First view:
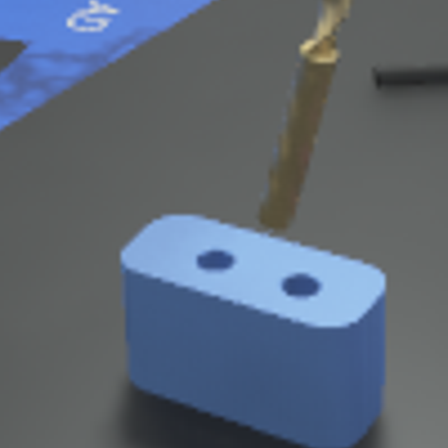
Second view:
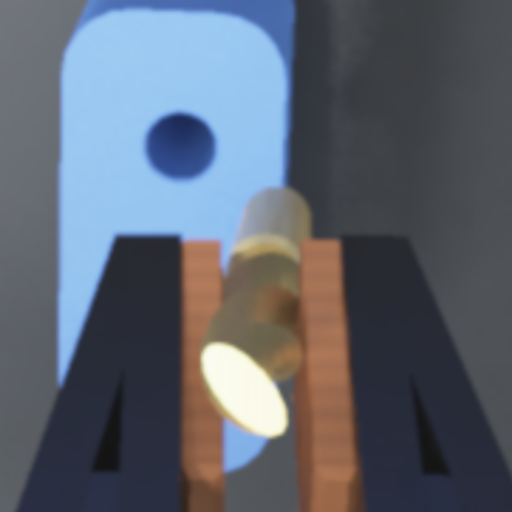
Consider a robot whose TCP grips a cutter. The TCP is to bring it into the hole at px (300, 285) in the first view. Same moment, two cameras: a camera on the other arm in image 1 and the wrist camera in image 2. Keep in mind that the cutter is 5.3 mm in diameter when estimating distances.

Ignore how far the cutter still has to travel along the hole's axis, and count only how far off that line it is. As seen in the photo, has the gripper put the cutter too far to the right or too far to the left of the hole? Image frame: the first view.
It has put it too far to the left.
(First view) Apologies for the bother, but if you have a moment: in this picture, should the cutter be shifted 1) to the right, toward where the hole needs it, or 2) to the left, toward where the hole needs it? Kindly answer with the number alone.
1
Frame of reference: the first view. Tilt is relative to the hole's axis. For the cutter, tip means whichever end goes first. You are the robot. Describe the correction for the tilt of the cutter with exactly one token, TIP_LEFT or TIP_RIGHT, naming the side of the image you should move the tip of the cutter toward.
TIP_RIGHT
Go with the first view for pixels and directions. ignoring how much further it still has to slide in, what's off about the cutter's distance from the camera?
it's too close
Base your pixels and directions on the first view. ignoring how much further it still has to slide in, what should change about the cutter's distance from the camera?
make it farther
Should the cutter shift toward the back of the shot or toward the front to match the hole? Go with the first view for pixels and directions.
Toward the back
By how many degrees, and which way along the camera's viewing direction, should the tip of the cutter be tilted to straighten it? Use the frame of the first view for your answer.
7° toward the camera
